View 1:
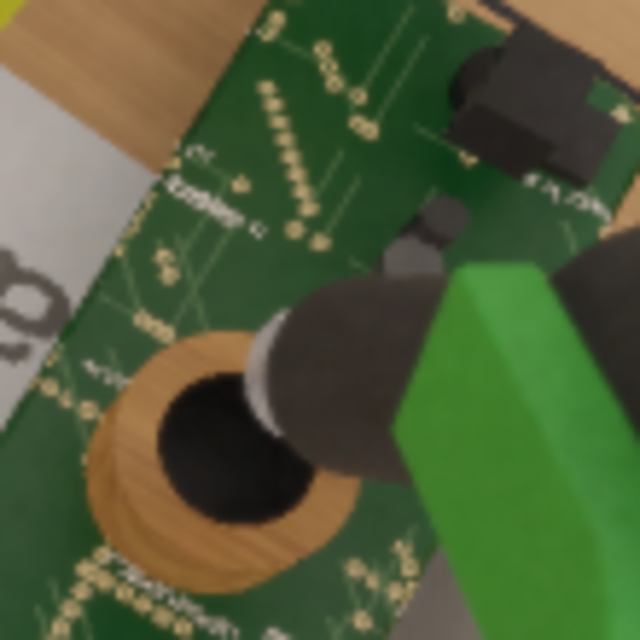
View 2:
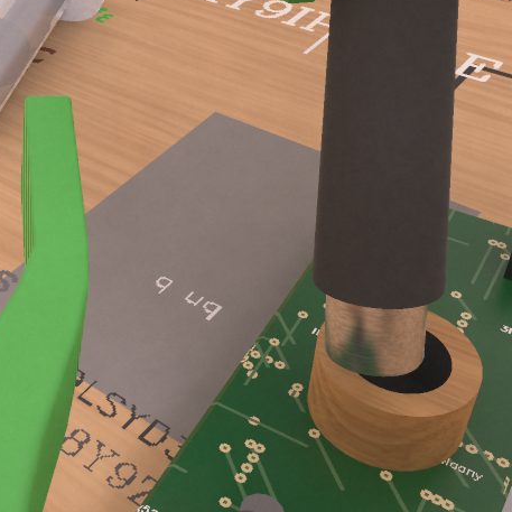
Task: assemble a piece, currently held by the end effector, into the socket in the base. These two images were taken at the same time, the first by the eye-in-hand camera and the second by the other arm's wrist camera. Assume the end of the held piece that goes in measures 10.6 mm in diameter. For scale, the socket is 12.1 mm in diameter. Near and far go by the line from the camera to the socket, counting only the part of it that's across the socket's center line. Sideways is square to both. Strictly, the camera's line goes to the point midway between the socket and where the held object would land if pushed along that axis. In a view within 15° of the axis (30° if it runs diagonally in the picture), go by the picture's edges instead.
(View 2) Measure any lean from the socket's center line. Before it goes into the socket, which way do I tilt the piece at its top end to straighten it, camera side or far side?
Camera side
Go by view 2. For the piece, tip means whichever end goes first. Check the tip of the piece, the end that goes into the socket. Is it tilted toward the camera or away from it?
Toward the camera
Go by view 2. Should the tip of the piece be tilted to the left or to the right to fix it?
The tip should be tilted to the left.
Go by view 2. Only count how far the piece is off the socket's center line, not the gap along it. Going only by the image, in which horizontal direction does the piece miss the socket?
Leftward
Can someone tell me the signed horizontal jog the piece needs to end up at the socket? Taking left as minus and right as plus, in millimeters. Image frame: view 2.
+2.6 mm
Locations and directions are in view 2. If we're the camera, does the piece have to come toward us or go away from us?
away from us
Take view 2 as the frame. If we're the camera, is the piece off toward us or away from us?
toward us
